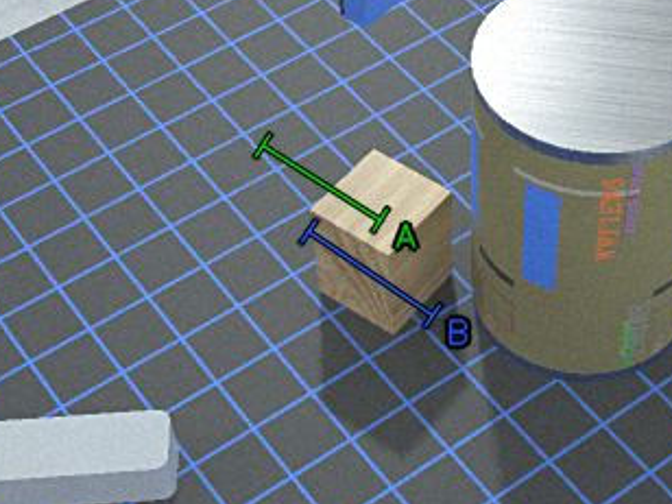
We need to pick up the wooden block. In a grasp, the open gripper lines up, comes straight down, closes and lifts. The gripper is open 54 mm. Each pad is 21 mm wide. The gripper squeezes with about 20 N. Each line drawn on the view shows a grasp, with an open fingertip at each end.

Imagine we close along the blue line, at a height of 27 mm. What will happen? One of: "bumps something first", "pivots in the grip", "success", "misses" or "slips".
success
